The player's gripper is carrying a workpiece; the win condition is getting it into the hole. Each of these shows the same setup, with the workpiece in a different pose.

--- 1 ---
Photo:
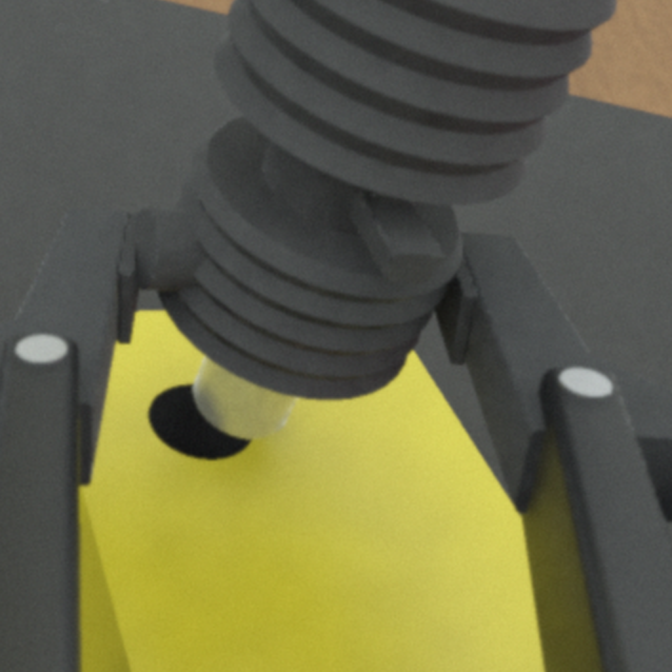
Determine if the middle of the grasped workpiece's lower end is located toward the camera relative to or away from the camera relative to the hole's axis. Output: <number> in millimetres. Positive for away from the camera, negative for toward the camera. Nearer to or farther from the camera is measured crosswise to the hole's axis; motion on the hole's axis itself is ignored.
1
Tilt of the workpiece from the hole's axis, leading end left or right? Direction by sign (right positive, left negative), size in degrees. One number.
-6
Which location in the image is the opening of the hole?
(201, 420)

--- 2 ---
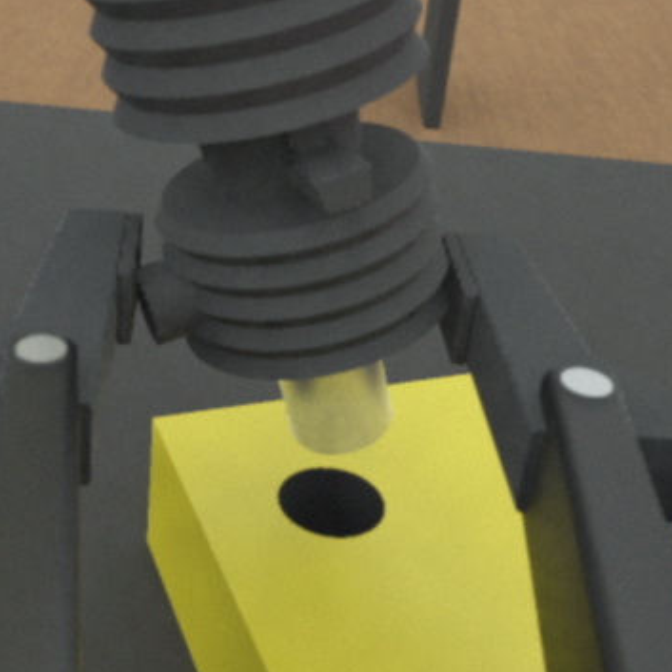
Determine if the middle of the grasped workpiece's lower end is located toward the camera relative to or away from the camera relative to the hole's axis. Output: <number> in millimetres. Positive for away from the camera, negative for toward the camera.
0
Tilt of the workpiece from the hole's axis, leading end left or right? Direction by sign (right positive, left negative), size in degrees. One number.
16
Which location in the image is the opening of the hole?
(331, 501)

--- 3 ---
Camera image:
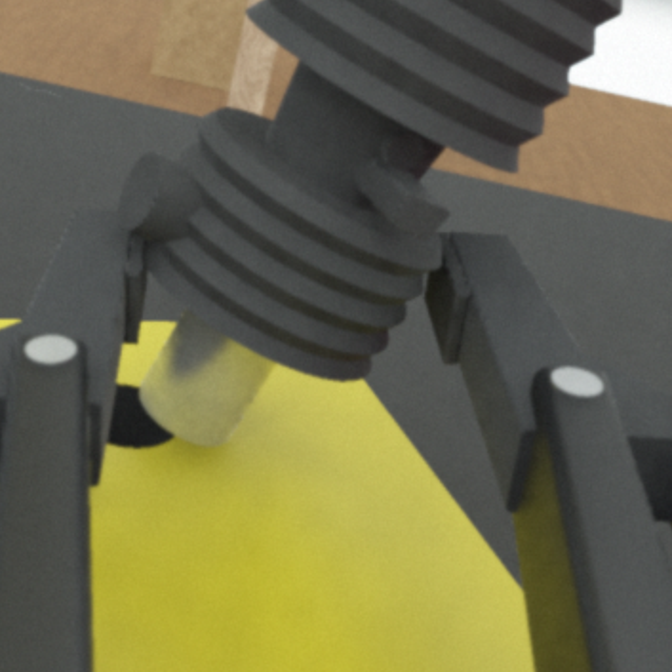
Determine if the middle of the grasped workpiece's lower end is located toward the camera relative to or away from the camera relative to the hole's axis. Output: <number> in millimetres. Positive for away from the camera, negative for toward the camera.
0
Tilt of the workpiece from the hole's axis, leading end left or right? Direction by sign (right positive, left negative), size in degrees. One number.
-17
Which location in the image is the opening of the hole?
(124, 414)

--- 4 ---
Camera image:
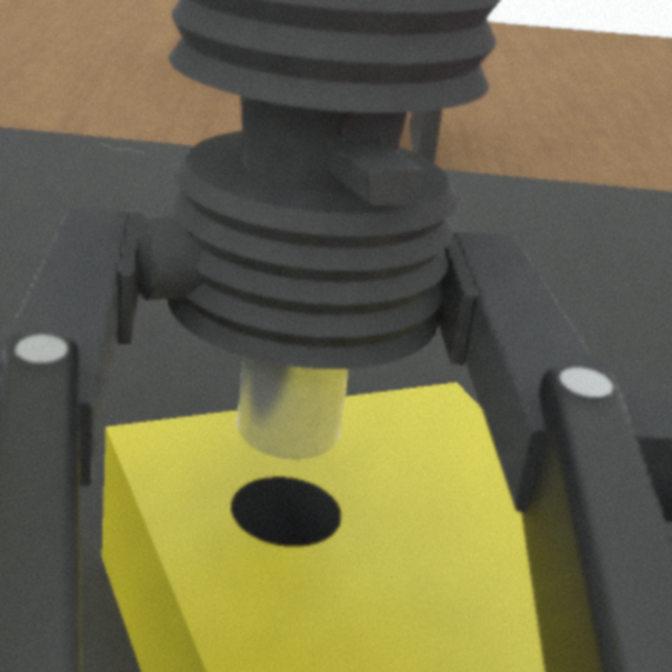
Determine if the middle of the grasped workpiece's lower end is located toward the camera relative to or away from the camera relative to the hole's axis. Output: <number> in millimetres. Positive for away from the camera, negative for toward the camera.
3
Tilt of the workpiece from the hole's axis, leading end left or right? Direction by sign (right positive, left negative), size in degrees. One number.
0
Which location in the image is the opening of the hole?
(286, 510)

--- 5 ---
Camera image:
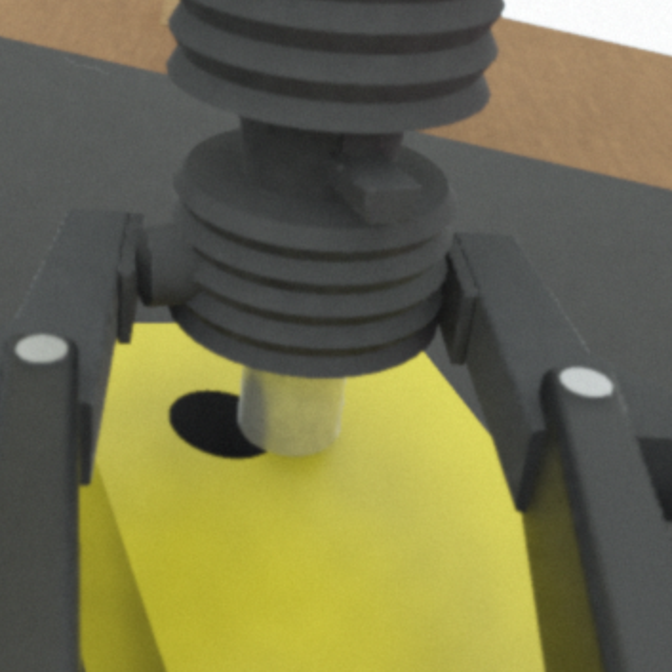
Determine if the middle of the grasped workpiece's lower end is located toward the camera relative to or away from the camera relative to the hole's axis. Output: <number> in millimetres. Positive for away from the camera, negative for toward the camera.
2
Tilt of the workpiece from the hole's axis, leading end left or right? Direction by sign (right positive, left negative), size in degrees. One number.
8
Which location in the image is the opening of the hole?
(223, 423)

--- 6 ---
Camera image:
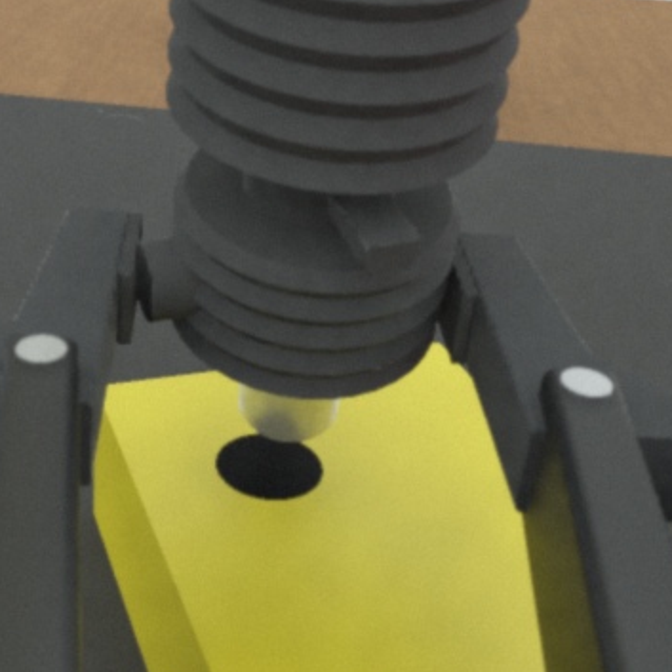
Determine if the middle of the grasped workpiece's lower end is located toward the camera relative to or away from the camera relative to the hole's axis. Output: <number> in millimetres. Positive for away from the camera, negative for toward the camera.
3
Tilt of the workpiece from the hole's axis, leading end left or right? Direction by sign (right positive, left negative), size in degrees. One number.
-1
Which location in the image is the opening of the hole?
(269, 465)

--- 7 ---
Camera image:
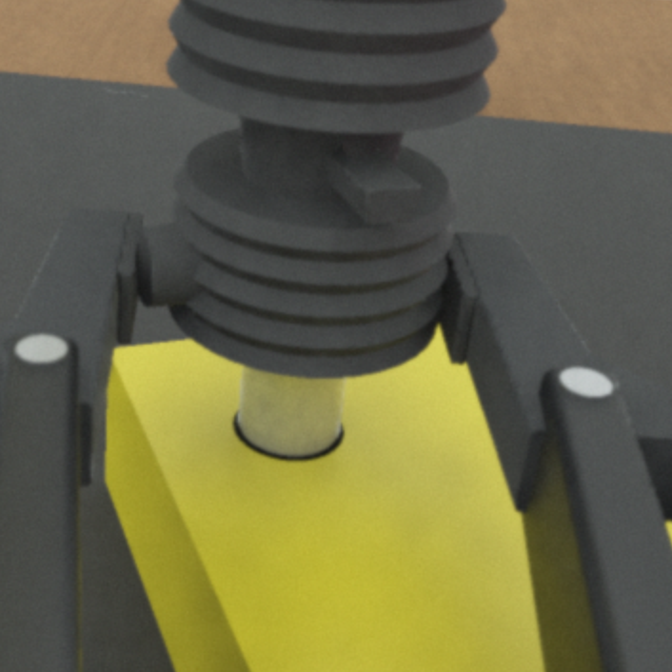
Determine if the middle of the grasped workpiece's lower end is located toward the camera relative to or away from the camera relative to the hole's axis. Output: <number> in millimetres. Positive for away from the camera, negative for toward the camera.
0
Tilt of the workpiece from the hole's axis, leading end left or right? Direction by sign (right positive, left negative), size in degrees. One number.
0
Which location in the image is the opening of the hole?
(288, 427)

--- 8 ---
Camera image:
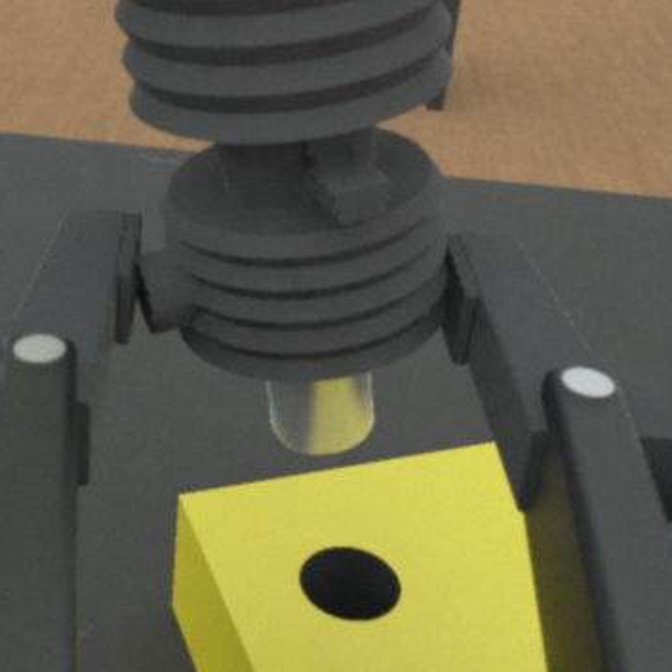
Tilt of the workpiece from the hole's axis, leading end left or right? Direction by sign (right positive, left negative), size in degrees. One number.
11
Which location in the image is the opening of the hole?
(349, 582)
